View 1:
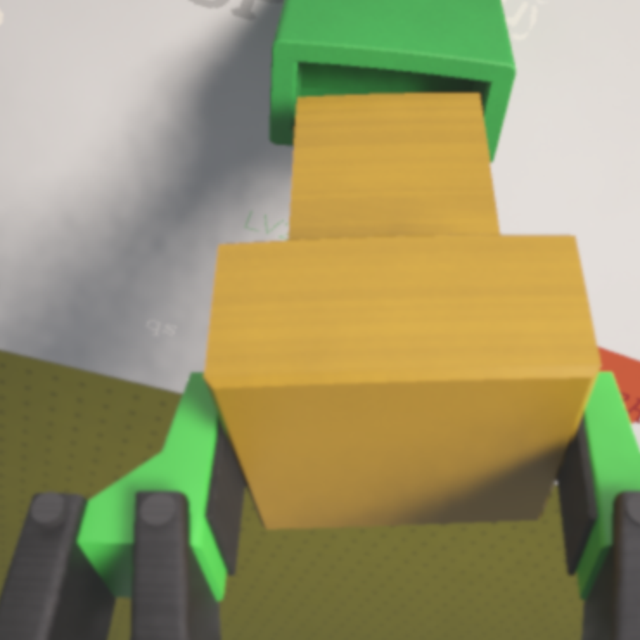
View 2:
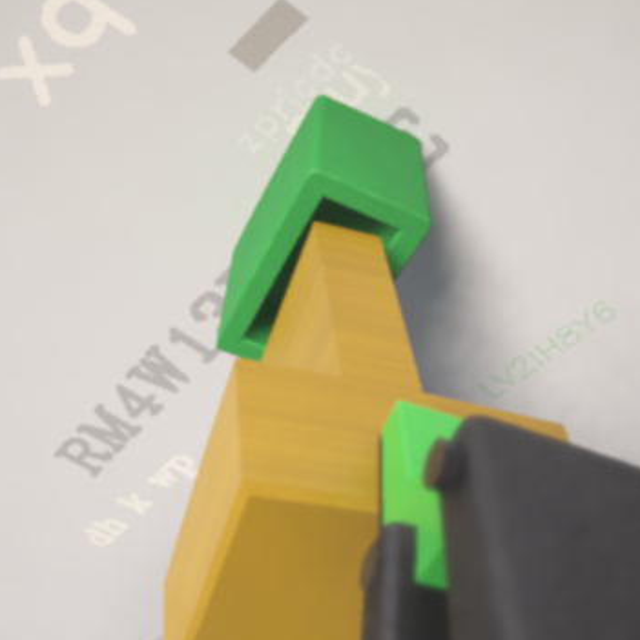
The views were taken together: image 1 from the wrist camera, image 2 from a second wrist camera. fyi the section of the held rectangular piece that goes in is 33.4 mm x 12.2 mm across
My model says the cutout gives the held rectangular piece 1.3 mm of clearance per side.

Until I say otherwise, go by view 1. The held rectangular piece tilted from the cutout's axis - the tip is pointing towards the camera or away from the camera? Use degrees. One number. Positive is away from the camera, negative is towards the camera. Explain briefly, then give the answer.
If it were straight, the held rectangular piece would be seen about 34° from end-on
It's seen about 40° from end-on
Its tail end leans 40 - 34 = 6° away from the camera, so its tip points towards the camera
Final answer: -6

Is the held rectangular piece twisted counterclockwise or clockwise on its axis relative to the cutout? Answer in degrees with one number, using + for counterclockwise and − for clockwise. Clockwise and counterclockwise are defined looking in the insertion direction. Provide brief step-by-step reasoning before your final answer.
Across its tip, its midline runs from (300, 122) to (477, 117)
Matched to the cutout, that would run from (300, 113) to (475, 126)
So it's rolled about 7° counterclockwise
Final answer: 7
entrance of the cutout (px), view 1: (388, 104)
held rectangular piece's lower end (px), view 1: (388, 118)
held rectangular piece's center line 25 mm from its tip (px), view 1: (392, 213)
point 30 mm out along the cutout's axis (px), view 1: (386, 200)
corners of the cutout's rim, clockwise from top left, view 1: (297, 64), (487, 83), (473, 145), (293, 127)
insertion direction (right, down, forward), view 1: [0.00, -0.84, 0.55]
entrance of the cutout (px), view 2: (317, 287)
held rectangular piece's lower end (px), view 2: (316, 302)
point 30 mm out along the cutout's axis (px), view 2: (312, 390)
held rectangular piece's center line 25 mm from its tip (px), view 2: (331, 389)
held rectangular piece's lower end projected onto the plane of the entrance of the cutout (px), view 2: (317, 287)
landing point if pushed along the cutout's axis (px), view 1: (389, 104)

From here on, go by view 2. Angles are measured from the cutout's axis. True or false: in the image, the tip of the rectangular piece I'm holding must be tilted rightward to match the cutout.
True

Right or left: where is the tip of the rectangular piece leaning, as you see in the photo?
left
